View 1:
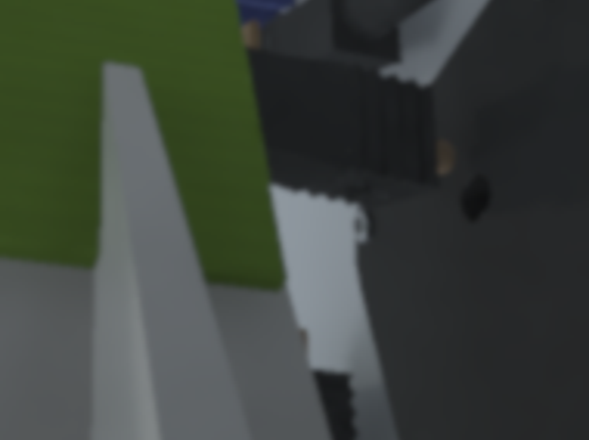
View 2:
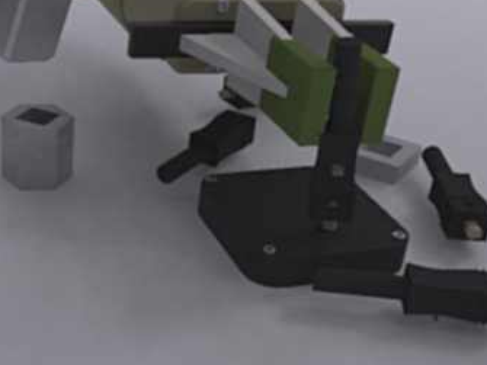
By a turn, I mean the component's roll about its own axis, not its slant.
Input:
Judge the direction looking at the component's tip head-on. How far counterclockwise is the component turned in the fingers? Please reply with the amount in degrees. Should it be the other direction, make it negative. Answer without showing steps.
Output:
+24
